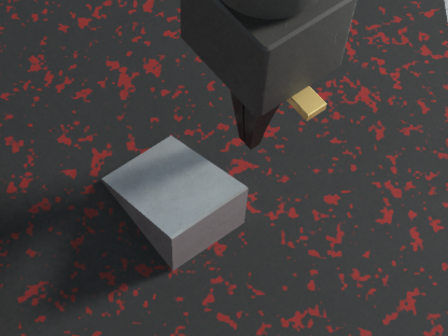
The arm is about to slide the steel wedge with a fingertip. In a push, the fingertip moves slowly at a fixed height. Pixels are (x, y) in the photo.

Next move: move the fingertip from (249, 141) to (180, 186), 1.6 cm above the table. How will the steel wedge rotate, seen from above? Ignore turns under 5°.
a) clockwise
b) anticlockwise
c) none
b
